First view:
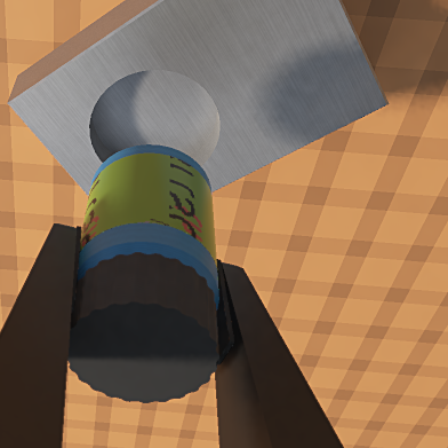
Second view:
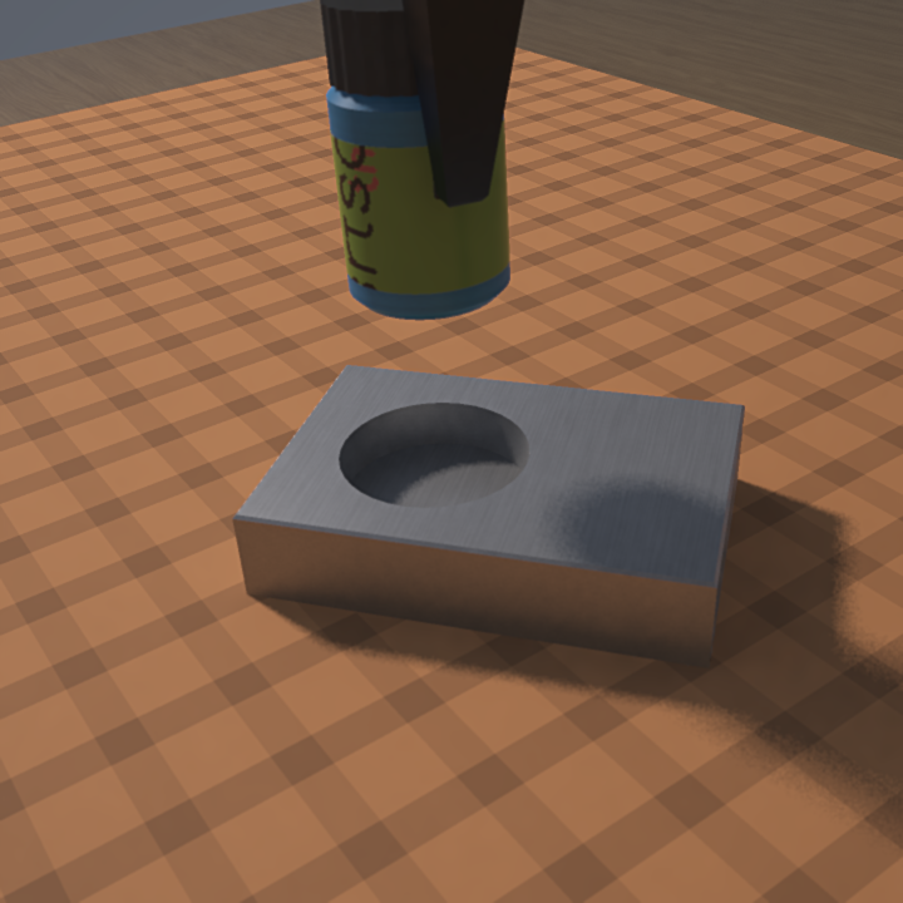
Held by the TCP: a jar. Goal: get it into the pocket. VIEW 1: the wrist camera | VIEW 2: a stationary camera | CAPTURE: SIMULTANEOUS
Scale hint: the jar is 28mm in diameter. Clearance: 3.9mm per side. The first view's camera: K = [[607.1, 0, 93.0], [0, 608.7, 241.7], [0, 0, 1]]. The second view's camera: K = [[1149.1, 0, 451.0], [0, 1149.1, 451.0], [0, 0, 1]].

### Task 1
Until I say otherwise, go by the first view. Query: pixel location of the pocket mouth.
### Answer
[154, 131]
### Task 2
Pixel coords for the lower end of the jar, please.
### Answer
[150, 192]
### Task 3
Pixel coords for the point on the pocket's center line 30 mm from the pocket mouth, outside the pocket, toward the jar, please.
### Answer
[154, 196]
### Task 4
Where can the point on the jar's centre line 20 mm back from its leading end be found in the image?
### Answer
[147, 248]
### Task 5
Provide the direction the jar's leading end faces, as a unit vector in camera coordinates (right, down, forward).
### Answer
[0.11, -0.64, 0.76]
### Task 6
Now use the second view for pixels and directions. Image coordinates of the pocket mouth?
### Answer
[434, 451]
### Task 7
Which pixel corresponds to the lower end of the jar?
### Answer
[430, 291]
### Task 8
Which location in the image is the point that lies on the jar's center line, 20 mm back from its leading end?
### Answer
[421, 178]
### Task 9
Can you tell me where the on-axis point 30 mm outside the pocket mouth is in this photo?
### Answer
[424, 306]
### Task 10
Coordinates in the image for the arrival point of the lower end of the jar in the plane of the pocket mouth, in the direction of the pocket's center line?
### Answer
[440, 444]
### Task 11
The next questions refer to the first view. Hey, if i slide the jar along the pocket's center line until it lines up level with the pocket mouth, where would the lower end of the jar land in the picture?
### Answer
[150, 123]
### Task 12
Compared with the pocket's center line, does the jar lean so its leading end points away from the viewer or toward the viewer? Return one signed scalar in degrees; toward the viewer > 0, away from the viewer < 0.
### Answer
-1
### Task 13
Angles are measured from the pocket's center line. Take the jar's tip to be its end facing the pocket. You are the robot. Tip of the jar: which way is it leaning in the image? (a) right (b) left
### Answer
a
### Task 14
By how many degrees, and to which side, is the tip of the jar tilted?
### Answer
2° to the right
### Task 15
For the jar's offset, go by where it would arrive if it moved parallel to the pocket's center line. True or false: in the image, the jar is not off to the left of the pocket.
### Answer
False
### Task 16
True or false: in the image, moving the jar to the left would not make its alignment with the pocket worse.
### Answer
False
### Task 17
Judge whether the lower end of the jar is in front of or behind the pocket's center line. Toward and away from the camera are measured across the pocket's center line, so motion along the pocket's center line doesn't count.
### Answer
In front
